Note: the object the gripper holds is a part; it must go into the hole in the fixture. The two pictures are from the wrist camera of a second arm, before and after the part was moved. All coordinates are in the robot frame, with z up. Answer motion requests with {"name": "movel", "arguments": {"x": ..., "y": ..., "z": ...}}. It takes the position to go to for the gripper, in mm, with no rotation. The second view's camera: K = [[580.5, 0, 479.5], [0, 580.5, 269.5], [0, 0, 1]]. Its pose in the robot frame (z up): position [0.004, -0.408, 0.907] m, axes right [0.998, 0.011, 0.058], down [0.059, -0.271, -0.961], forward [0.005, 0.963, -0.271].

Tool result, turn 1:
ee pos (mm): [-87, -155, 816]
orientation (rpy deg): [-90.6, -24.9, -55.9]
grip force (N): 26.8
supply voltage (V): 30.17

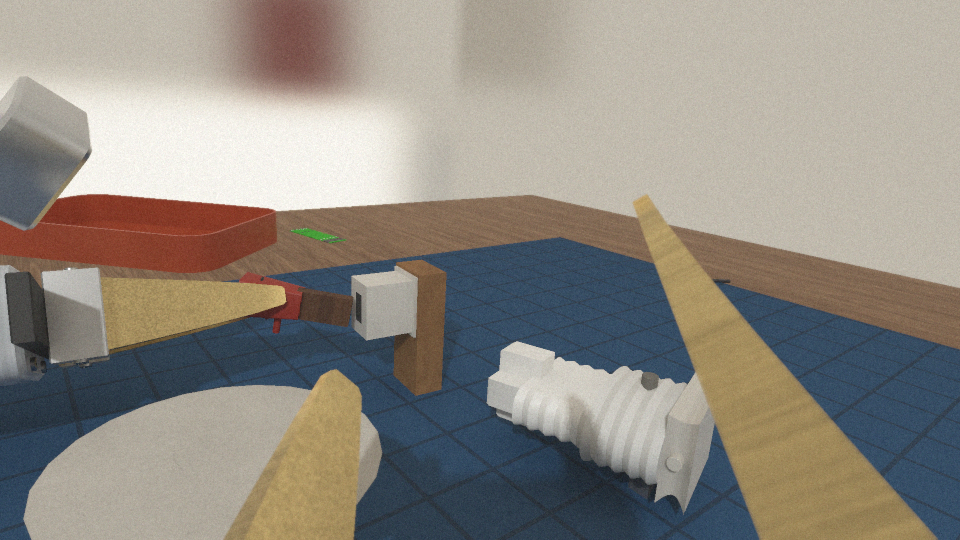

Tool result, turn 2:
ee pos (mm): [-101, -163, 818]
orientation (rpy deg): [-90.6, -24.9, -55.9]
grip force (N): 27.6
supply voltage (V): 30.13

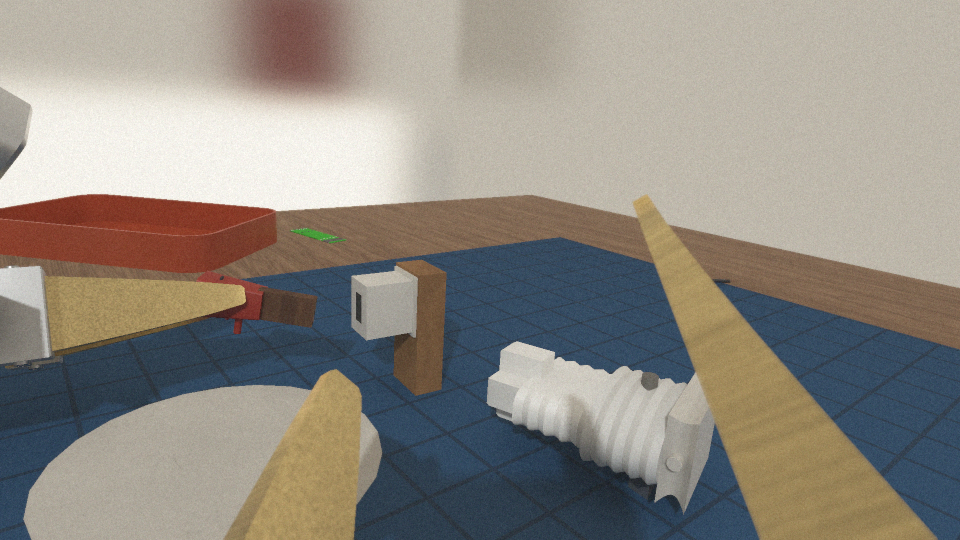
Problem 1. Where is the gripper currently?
[-101, -163, 818]
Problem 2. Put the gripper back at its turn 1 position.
{"name": "movel", "arguments": {"x": -87, "y": -155, "z": 816}}
